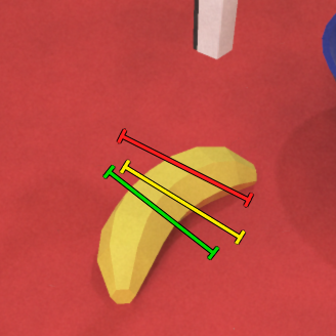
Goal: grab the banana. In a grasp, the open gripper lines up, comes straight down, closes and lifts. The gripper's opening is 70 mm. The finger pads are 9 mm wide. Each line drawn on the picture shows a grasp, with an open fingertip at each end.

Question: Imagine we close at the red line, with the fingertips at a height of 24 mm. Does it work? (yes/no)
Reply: no
